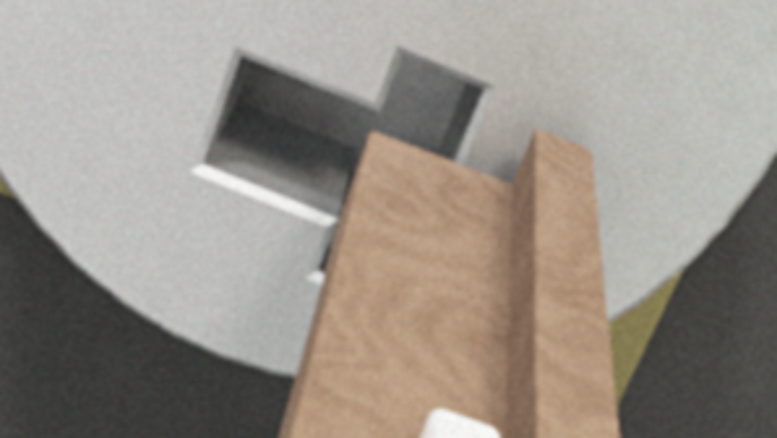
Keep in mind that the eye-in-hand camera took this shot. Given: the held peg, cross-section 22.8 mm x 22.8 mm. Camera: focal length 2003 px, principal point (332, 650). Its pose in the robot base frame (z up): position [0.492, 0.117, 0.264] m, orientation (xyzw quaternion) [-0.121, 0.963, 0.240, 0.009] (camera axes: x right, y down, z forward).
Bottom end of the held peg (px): (454, 206)
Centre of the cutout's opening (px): (330, 157)
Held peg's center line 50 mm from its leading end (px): (434, 375)
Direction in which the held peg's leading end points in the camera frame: [0.09, -0.49, 0.87]
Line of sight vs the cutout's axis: 14°
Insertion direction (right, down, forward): [0.07, -0.46, 0.88]

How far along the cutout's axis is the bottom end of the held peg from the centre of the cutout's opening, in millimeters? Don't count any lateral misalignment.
Unclear when looking along the axis: about 0 to 14 mm. A look from the side would settle it.
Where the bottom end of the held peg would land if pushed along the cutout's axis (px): (454, 198)

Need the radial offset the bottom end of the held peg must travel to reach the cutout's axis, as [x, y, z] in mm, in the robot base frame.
[14.5, -1.1, 0.0]

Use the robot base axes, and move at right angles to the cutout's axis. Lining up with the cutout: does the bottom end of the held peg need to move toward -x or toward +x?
+x

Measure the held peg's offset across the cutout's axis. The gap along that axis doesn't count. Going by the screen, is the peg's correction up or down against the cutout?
The correction is up on the screen.

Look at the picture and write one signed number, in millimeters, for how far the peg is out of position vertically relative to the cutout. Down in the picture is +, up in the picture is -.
+4 mm

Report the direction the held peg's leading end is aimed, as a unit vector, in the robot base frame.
[0.00, -0.04, -1.00]

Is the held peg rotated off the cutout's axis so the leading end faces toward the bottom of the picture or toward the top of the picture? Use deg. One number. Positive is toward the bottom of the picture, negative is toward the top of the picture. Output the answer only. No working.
-2

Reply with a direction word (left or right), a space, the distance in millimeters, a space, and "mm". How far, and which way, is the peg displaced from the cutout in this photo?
right 14 mm

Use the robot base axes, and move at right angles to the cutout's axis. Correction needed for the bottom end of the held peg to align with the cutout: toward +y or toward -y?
-y
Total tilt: 2°
